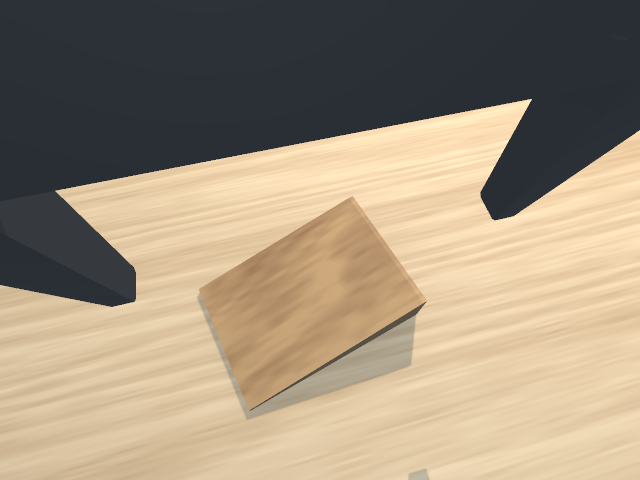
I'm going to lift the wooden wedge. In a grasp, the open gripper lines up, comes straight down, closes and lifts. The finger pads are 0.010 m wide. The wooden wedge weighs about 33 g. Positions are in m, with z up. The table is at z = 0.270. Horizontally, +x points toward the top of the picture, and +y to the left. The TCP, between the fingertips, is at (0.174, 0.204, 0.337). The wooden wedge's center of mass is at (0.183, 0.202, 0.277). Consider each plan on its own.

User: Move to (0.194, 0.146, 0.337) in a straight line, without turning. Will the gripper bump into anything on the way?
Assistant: No

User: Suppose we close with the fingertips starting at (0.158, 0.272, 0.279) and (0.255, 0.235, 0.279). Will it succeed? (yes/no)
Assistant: no

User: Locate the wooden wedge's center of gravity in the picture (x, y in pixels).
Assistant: (325, 287)
